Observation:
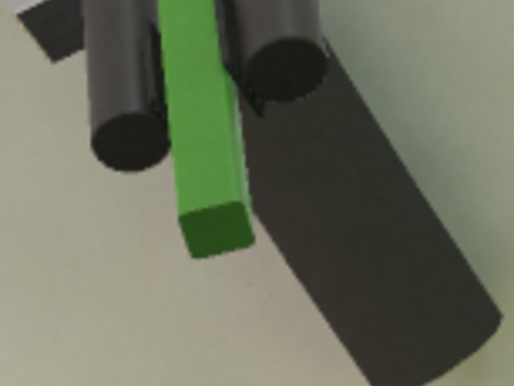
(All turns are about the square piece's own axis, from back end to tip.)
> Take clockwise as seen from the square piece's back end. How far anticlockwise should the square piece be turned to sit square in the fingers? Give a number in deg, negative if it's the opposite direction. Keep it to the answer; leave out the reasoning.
-14
